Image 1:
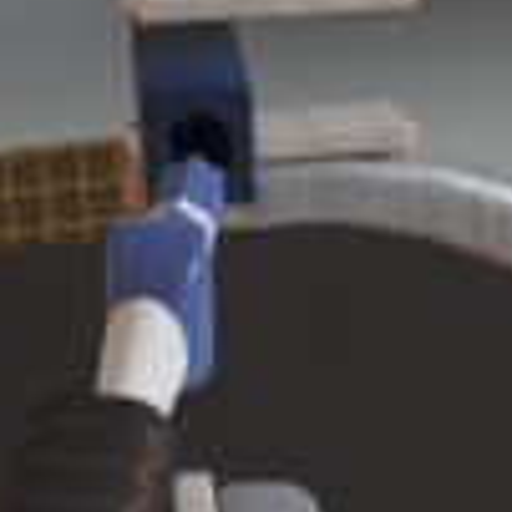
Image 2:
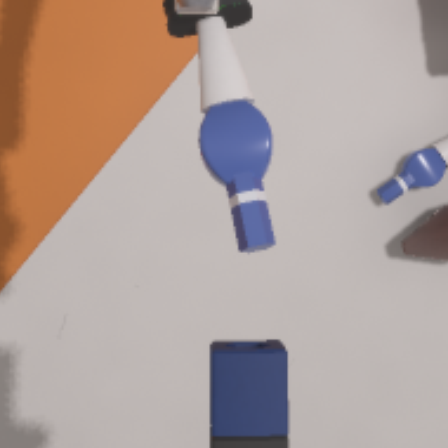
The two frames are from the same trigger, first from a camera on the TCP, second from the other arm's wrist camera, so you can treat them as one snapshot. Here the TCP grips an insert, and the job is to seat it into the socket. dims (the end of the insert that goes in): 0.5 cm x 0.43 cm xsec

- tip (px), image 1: (194, 184)
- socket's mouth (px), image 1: (200, 147)
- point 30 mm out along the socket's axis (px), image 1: (230, 304)
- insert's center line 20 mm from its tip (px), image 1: (146, 350)
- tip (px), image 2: (257, 248)
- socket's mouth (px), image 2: (247, 344)
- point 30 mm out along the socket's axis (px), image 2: (245, 112)
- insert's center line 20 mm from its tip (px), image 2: (228, 107)
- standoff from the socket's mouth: 12.1 mm
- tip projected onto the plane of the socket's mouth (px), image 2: (258, 343)
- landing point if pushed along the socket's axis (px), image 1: (185, 129)

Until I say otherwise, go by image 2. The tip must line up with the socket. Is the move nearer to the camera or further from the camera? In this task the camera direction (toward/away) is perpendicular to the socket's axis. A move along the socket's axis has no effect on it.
nearer

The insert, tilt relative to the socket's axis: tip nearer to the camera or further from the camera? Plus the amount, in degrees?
13° nearer

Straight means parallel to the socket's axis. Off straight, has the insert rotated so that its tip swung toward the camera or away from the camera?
Toward the camera

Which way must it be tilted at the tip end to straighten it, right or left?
left

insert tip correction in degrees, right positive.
-11

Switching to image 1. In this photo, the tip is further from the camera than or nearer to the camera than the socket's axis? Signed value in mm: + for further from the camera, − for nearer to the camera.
-1.6
